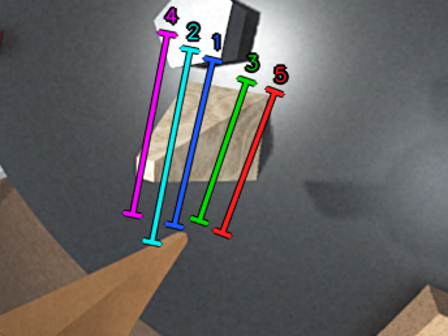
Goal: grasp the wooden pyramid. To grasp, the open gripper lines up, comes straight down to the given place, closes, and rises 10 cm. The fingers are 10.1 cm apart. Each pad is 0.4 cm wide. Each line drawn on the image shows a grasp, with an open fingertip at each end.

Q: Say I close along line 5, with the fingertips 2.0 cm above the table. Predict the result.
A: It slips out as the fingers close.
